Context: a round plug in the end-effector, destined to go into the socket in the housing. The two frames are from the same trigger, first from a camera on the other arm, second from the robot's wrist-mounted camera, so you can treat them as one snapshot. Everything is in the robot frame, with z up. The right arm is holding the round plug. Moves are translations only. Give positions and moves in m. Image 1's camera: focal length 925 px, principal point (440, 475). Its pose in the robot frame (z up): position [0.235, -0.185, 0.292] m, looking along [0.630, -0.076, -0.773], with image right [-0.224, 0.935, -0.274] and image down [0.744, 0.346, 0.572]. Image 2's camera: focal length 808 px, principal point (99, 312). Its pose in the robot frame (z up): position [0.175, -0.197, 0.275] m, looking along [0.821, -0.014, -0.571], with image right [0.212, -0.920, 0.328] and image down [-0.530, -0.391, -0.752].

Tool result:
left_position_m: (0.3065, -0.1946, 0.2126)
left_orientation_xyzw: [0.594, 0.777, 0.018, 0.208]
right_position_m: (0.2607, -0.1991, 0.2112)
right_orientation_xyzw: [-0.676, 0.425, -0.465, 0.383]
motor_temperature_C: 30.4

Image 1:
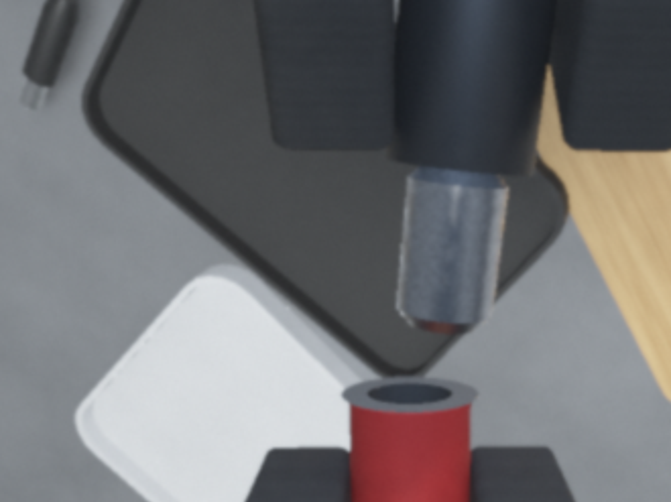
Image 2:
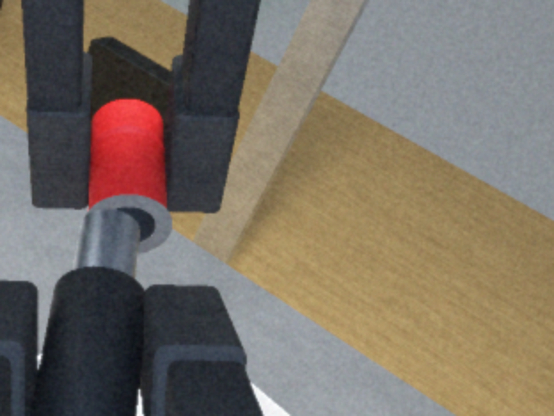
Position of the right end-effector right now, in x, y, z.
(0.2607, -0.1991, 0.2112)
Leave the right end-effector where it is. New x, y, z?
(0.2607, -0.1991, 0.2112)
